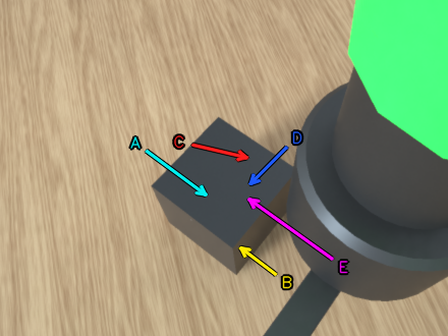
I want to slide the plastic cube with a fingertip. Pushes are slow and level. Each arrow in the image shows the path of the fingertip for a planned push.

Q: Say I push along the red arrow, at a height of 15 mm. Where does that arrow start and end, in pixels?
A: From (193, 144) to (246, 157)

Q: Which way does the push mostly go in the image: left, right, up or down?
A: right

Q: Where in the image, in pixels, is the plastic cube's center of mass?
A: (227, 198)

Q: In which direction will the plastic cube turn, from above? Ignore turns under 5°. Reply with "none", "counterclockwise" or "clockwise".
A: clockwise
